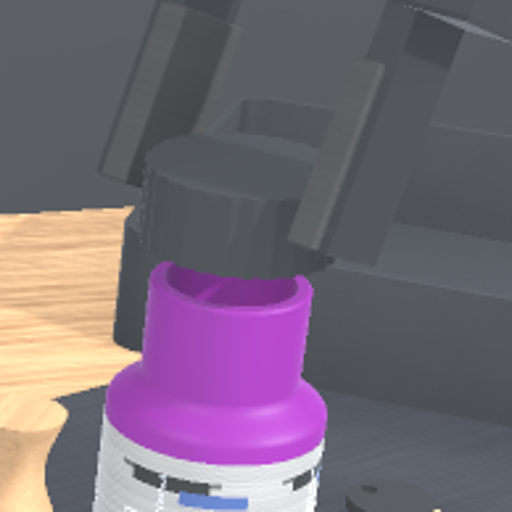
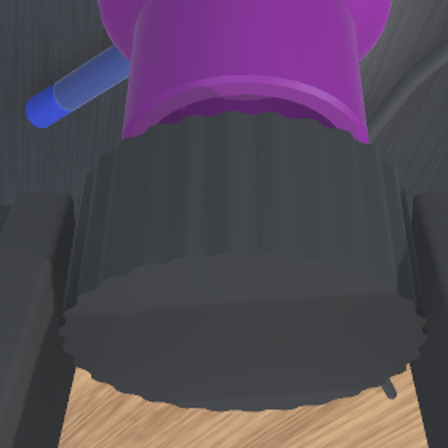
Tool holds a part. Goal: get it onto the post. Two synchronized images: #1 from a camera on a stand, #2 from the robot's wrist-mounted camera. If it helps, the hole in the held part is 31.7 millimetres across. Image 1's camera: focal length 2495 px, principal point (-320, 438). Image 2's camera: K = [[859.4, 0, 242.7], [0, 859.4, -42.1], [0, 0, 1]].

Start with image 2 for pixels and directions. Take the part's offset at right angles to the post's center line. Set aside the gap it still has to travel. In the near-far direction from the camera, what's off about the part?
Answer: It's too near the camera.
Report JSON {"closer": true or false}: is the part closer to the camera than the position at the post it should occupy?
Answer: {"closer": true}
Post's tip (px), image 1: (231, 280)
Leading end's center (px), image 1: (237, 241)
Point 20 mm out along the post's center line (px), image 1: (244, 179)
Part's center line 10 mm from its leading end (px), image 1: (244, 190)
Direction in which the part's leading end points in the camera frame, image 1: [-0.02, 0.90, 0.44]
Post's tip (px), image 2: (244, 157)
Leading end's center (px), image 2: (243, 210)
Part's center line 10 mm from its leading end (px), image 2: (243, 295)
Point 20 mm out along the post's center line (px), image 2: (245, 323)
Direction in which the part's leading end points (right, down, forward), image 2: [0.00, -0.68, 0.73]
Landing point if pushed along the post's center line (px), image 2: (243, 154)
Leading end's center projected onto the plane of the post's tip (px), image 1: (233, 279)
